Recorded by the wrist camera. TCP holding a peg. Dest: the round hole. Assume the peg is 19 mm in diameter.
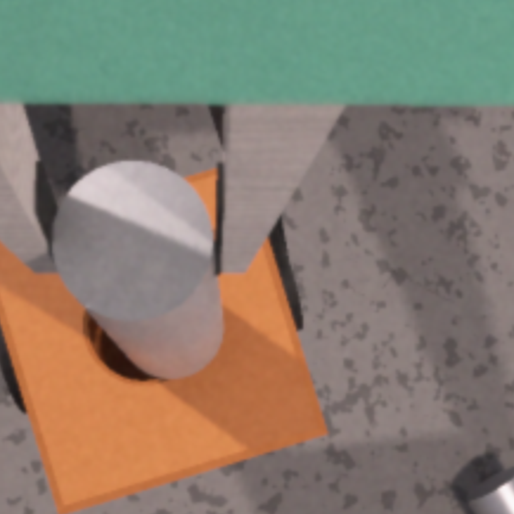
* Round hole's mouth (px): (143, 325)
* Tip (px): (171, 326)
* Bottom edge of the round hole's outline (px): (143, 380)
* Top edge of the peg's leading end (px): (171, 274)
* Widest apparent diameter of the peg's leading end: 105 px
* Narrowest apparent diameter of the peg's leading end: 103 px
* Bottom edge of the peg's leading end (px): (171, 378)
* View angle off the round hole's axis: 7.4°
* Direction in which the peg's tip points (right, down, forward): [0.01, 0.04, 1.00]

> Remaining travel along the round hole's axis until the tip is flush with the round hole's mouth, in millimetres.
Can't tell exactly from nearly end-on: about 0 to 17 mm. A side view would help.
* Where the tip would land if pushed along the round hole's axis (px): (172, 330)
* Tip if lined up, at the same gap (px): (141, 321)

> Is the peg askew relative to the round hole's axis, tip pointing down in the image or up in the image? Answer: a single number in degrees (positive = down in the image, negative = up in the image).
1.1

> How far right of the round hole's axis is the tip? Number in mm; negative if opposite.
5.4

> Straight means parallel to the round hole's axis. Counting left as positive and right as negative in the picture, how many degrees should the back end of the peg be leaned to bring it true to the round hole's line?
-1.9°

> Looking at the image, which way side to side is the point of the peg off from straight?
Right
